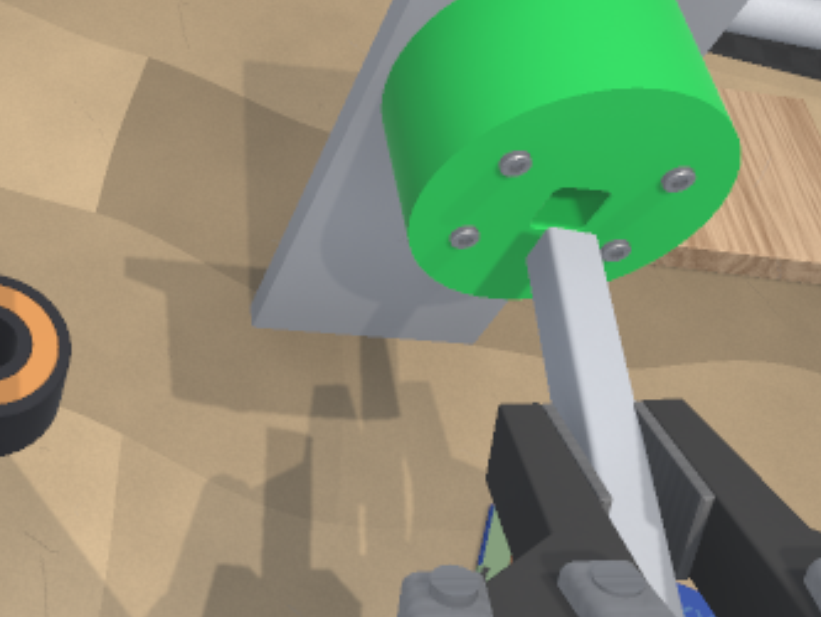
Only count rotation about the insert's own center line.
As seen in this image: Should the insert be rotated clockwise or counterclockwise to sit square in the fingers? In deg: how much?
12° counterclockwise
